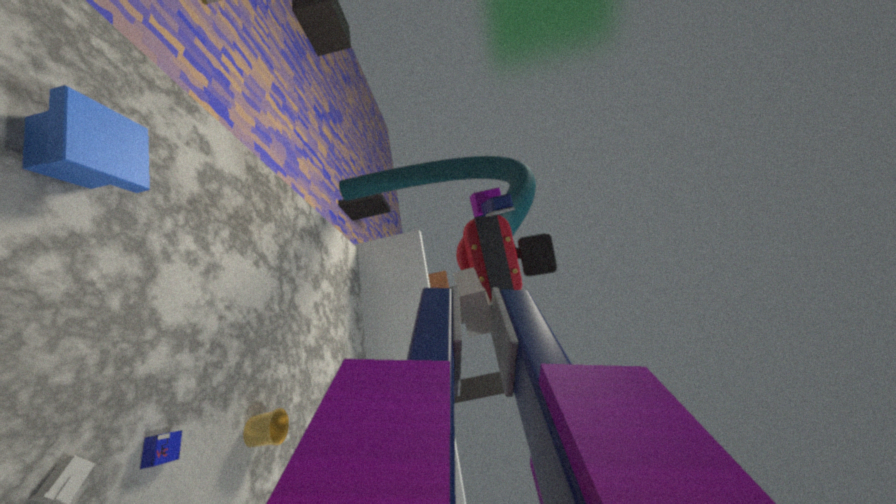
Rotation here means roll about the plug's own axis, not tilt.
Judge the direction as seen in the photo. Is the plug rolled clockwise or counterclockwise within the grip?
Counterclockwise
